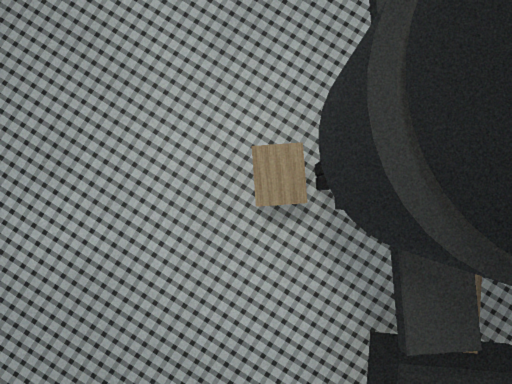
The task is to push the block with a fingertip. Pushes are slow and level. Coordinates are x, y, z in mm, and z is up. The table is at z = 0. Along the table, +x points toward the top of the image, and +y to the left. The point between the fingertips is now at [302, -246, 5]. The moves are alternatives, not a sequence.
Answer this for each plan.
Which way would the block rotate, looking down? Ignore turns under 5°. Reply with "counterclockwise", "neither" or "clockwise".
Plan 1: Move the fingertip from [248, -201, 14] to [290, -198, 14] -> clockwise
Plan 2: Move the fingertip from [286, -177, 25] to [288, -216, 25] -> counterclockwise
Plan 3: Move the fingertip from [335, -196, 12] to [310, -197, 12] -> counterclockwise
